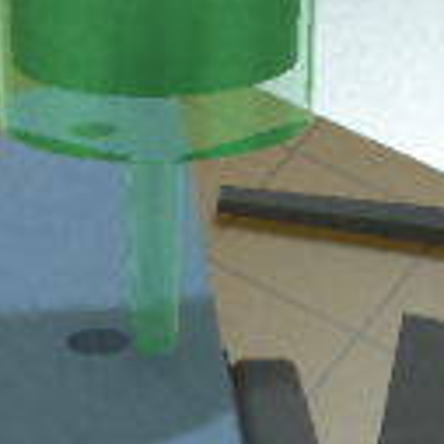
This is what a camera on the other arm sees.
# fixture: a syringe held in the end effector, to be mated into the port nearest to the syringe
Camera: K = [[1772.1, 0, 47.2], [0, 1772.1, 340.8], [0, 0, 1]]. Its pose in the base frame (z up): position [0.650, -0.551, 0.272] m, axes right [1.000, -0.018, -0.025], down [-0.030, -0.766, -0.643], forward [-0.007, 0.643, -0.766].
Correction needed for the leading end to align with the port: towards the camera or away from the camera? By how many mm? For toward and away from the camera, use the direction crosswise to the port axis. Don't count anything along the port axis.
Away, 3 mm

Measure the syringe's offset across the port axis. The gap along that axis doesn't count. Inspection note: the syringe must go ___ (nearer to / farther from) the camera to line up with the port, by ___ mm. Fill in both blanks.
Farther from, 3 mm

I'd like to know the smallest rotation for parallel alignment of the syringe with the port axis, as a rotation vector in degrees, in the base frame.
[0, 0, 0]

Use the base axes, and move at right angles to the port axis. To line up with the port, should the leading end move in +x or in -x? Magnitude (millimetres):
-x, 4 mm

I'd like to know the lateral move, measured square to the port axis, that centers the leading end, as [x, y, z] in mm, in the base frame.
[-4.0, 2.7, -1.3]

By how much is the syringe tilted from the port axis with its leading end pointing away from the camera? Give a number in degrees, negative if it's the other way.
0.0

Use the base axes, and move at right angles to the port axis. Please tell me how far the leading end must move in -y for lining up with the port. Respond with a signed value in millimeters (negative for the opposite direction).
-3
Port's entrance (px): [98, 341]
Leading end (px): [156, 346]
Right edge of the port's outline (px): [131, 341]
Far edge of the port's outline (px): [99, 328]
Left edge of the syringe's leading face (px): [135, 346]
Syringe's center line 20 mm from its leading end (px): [154, 76]
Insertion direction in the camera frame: [0.03, 0.91, 0.41]
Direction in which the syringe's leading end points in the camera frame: [0.03, 0.91, 0.41]
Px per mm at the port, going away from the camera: 5.6
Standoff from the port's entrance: 1 mm
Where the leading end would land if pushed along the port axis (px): [156, 356]
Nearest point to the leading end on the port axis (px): [98, 331]
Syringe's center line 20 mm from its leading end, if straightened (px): [154, 76]
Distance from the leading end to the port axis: 5 mm
